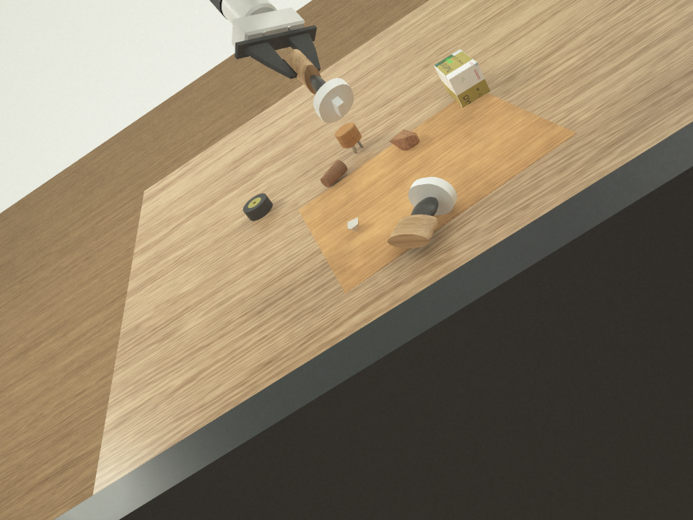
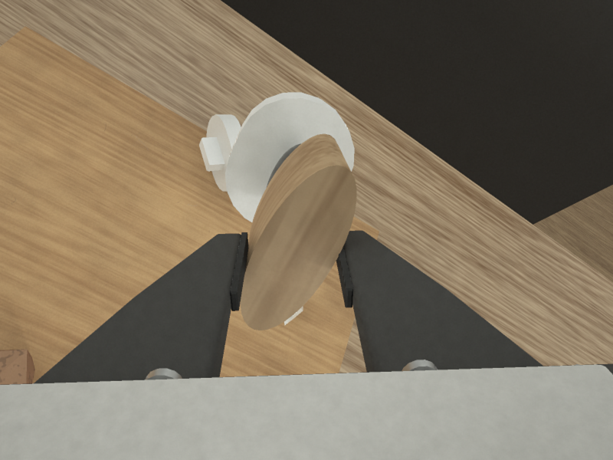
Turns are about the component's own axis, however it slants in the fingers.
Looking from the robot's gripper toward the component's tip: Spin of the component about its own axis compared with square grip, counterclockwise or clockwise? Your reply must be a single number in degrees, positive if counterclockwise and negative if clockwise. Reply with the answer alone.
-27.1
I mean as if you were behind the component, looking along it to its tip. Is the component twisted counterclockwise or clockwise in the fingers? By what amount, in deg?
27.1° clockwise
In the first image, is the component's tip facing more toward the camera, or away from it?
toward
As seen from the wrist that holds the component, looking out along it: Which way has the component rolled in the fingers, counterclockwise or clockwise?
clockwise
